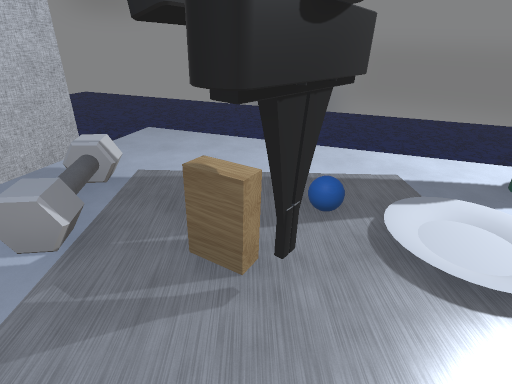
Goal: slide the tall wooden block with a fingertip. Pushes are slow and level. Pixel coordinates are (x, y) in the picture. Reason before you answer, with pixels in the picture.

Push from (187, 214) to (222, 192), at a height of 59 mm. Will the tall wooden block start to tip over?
Center of mass: (222, 214)
The push is 59 mm up, and the edge of the base is 12 mm past the center of mass.
Tipping takes table friction over about 0.2, and most tables have more.
Answer: Yes.
